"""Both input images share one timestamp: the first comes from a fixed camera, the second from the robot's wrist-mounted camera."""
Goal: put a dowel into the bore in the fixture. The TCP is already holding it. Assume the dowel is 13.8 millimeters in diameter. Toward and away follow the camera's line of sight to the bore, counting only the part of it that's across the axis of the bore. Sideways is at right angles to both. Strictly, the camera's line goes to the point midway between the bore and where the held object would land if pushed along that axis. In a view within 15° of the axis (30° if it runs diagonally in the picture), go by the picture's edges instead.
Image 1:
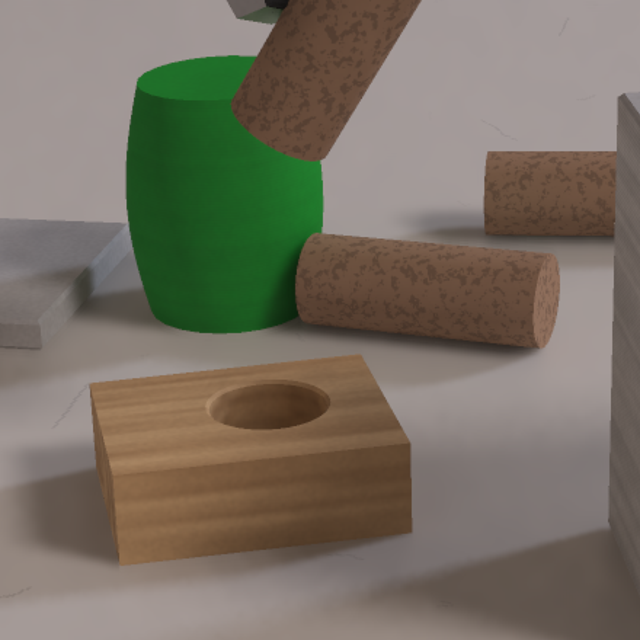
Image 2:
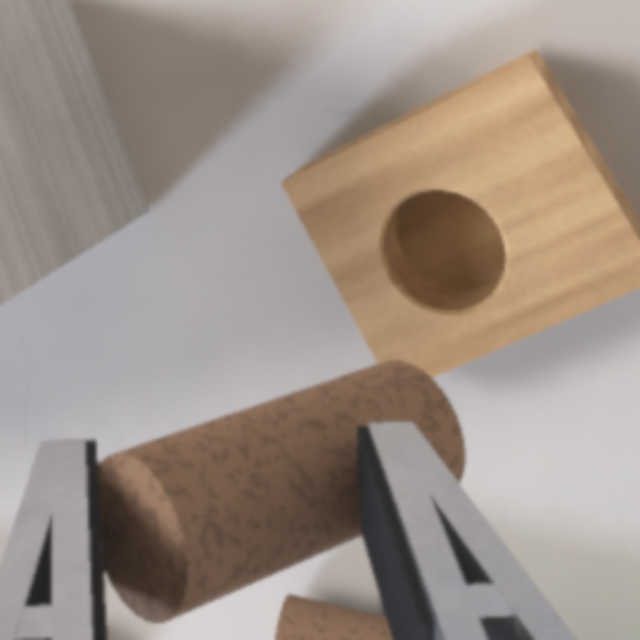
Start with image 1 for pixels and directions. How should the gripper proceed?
Swing the dowel's tail end 30.4° left and 9.9° away from the camera, pivoting on its tip. Shift the dowel 3.0 mm left and 10.1 mm towards the camera. Then guide it straight in.
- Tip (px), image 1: (279,127)
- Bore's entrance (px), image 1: (267,404)
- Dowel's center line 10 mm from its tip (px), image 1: (318,61)
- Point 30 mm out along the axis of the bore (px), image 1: (257,178)
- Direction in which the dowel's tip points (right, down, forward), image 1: [-0.43, 0.73, 0.53]
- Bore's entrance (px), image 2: (443,250)
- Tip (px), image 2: (410,430)
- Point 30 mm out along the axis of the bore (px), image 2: (406,316)
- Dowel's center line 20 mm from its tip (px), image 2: (270,484)
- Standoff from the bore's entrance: 33.3 mm
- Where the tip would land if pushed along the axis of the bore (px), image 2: (450,336)
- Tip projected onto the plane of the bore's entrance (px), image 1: (290,372)
